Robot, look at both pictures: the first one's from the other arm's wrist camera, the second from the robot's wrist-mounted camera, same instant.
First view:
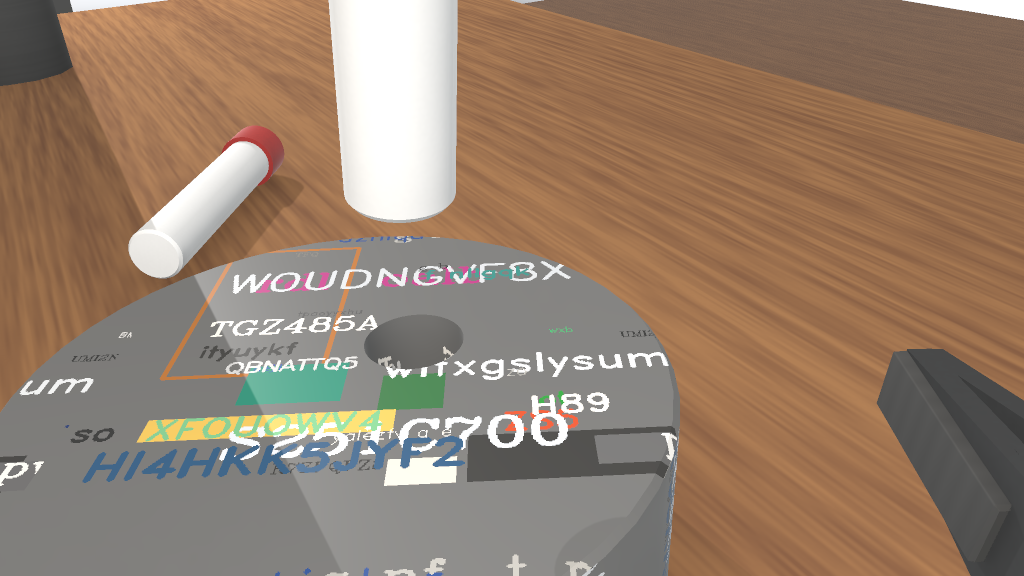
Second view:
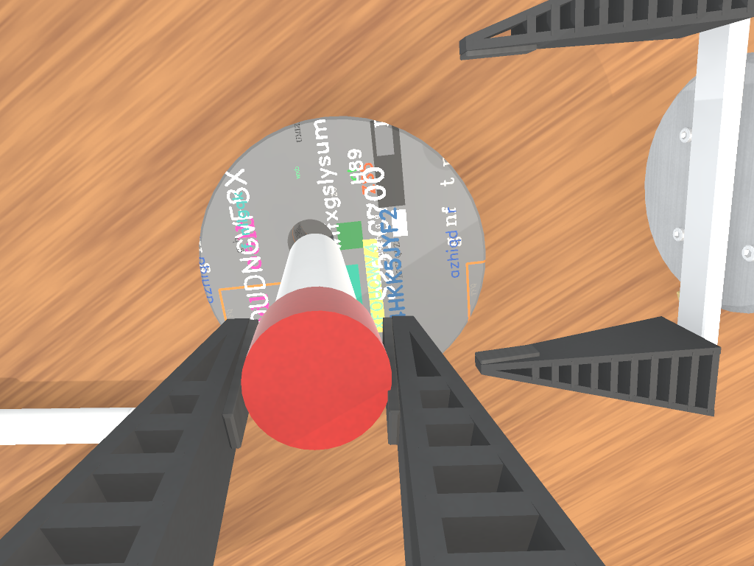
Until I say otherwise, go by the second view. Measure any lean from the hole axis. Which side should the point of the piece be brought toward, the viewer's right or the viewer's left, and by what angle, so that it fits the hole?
The viewer's right, 5°
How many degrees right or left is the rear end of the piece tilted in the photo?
5° right.
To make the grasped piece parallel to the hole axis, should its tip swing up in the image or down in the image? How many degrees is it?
Up, 5 degrees
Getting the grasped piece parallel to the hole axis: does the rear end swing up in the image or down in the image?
Down
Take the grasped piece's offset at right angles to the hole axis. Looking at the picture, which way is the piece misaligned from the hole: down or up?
Up
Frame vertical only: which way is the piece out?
Toward the top
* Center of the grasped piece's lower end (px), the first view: (400, 197)
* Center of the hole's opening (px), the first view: (414, 340)
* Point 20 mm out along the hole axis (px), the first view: (401, 235)
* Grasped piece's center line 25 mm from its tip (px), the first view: (394, 32)
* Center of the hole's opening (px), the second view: (310, 242)
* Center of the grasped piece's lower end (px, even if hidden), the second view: (315, 259)
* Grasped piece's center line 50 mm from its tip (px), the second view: (316, 302)
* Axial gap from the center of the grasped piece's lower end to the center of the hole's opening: 28.5 mm
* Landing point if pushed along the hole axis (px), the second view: (322, 238)
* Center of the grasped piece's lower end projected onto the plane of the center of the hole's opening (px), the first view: (418, 354)
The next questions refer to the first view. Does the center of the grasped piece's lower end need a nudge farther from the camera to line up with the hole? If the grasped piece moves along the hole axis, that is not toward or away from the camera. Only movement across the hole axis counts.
Yes
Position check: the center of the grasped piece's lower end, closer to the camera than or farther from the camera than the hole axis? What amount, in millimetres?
Closer, 4.5 mm
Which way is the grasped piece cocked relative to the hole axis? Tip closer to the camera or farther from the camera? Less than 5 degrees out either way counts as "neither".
Farther
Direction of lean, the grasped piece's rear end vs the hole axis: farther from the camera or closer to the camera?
Closer
